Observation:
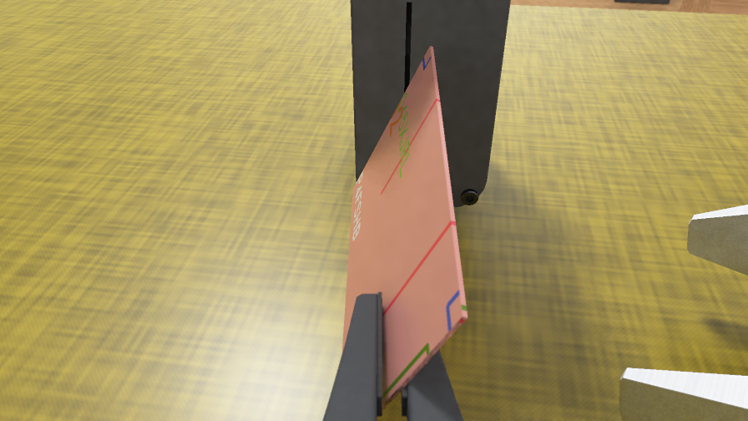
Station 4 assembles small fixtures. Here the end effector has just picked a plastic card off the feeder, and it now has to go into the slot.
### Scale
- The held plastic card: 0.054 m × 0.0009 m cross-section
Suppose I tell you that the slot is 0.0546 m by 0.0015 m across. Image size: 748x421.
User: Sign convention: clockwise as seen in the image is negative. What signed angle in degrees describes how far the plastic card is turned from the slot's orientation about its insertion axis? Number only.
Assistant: -24
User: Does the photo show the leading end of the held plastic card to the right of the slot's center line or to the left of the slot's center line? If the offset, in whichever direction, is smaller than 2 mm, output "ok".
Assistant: Left
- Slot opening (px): (406, 95)
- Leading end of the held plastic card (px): (388, 124)
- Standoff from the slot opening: 10 mm
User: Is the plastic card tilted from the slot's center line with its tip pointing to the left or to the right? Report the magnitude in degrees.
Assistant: Right, 1°
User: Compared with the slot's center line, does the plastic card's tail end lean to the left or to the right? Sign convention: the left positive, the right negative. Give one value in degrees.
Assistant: 1
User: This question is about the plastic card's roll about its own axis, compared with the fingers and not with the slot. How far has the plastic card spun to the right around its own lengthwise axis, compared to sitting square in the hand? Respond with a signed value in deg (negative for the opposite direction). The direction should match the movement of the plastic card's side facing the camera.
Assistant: 24
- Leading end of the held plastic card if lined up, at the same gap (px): (407, 110)
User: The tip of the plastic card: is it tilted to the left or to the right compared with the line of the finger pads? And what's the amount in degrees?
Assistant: 0°
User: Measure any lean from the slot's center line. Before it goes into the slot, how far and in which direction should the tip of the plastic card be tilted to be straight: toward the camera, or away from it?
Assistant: 7° away from the camera
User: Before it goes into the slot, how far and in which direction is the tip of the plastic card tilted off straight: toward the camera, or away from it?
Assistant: 7° toward the camera
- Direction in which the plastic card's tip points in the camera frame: [0.01, -0.68, 0.73]
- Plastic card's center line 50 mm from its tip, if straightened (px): (391, 232)
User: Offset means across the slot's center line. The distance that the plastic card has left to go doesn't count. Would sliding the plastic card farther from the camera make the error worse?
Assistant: Yes
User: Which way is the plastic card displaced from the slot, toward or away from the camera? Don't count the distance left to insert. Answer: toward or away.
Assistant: away
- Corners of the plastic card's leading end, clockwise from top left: (427, 49), (430, 51), (357, 186), (354, 185)
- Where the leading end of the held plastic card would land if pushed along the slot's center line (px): (388, 109)
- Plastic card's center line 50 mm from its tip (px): (389, 252)
